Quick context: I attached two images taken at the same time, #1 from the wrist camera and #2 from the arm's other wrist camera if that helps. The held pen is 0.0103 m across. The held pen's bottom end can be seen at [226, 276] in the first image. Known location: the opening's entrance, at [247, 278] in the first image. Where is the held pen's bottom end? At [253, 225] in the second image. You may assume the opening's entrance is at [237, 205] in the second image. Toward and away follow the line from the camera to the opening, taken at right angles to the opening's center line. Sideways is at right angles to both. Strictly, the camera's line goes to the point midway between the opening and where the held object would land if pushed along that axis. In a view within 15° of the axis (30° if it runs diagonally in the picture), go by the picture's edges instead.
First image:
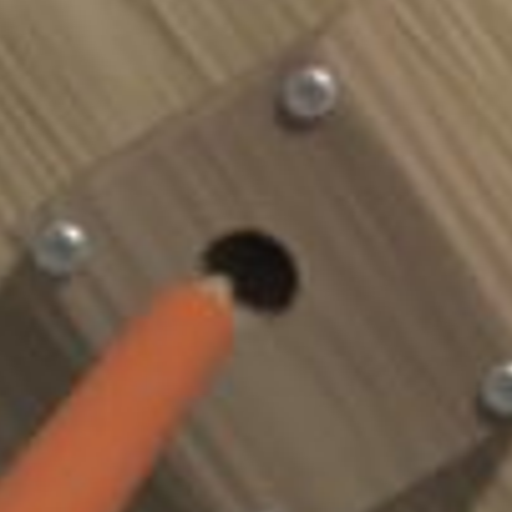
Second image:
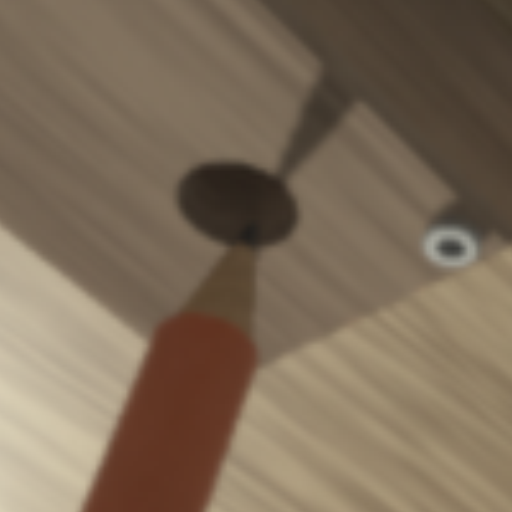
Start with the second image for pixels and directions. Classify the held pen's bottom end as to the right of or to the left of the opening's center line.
right

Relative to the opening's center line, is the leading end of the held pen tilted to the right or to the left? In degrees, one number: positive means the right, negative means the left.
2
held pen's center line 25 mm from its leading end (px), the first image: [169, 353]
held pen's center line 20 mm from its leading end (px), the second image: [200, 365]
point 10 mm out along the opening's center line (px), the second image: [215, 272]
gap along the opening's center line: 2 mm
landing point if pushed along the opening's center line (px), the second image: [257, 212]
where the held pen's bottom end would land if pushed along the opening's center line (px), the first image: [231, 271]

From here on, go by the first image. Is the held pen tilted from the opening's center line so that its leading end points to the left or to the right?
left
